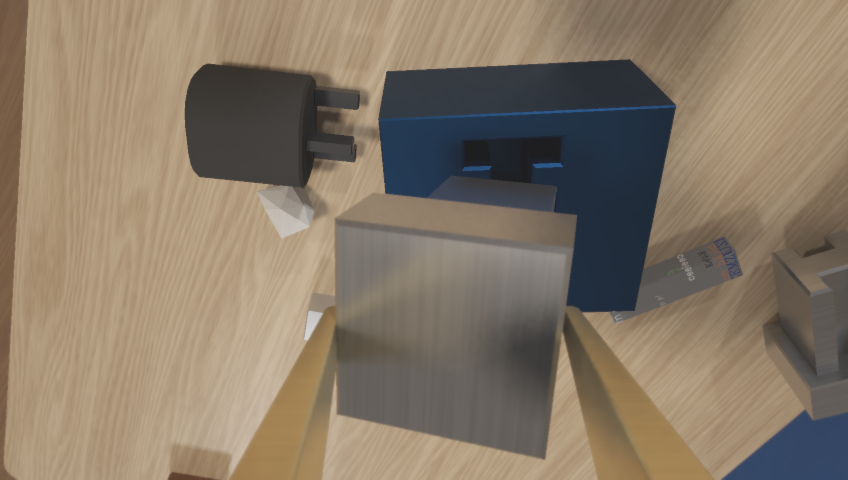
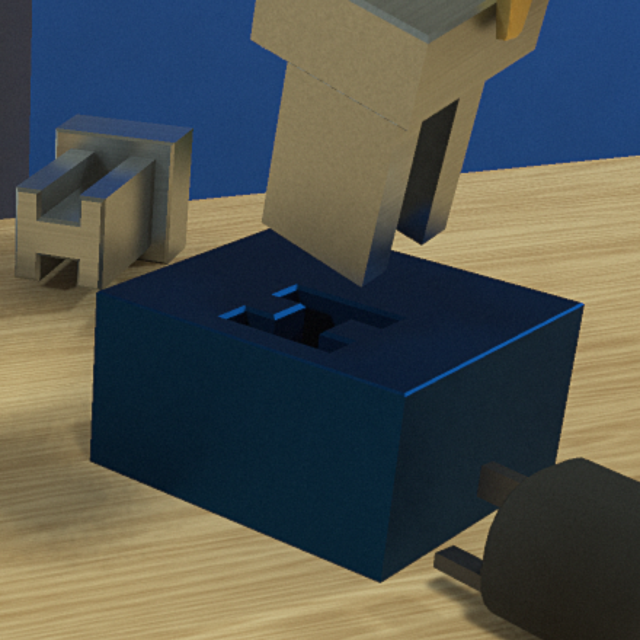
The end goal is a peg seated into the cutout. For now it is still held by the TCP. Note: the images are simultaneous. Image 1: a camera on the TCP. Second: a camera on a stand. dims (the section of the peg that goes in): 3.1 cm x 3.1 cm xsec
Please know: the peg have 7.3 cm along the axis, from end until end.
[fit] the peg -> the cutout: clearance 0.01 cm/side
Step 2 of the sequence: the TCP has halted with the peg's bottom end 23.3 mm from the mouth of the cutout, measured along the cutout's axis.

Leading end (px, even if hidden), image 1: [499, 229]
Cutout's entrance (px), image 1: [511, 183]
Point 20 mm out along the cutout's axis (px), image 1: [520, 214]
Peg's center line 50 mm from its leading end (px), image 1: [465, 294]
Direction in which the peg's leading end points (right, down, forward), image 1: [0.28, -0.31, 0.91]
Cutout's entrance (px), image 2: [312, 316]
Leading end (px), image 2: [352, 229]
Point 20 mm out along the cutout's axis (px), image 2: [320, 239]
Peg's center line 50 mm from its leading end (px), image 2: [390, 50]
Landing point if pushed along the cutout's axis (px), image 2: [342, 320]
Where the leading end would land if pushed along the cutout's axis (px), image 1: [491, 192]
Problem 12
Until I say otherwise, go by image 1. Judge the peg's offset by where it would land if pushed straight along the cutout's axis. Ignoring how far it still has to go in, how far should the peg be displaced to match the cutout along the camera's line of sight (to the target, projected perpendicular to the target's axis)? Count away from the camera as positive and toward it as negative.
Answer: -1.5 mm
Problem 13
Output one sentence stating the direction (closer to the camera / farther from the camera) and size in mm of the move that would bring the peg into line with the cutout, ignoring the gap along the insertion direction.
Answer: Move it 1.5 mm closer to the camera.
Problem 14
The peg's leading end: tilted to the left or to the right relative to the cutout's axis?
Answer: Right
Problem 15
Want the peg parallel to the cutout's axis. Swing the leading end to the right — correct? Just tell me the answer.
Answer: No
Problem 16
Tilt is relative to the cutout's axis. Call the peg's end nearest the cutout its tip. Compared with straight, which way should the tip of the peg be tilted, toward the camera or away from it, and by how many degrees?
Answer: Toward the camera, 19°
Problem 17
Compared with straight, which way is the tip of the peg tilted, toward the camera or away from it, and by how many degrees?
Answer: Away from the camera, 19°
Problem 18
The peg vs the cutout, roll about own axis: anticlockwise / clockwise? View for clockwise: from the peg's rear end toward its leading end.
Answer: Clockwise
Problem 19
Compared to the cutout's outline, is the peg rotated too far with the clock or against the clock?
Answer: with
